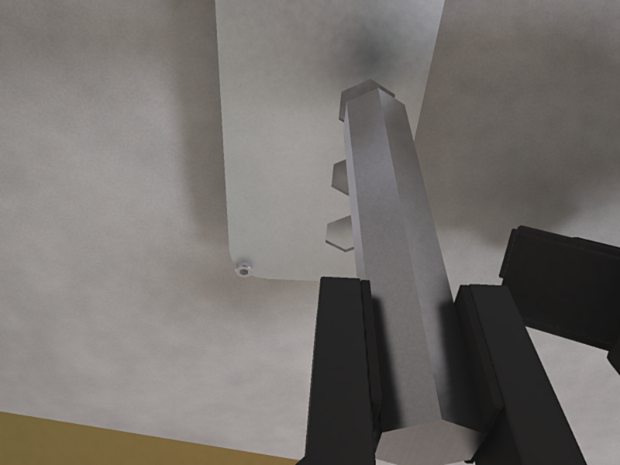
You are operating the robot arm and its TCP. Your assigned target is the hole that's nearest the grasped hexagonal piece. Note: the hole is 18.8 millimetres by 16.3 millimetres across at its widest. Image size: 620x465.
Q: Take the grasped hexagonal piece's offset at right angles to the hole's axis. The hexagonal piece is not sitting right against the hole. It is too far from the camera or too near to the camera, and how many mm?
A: Too near to the camera, by 6 mm.
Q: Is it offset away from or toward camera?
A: Toward
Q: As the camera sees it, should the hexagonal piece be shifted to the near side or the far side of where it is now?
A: the far side
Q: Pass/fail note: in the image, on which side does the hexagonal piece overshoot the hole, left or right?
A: Right
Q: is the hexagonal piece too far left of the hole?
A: no
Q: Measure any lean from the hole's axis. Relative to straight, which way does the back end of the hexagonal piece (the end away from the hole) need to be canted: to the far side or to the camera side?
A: Camera side
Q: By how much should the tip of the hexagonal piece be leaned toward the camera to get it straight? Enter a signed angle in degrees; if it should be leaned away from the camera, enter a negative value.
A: -2.9°
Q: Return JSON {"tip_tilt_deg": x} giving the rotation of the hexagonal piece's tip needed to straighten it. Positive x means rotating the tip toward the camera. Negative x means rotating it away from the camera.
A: {"tip_tilt_deg": -2.9}
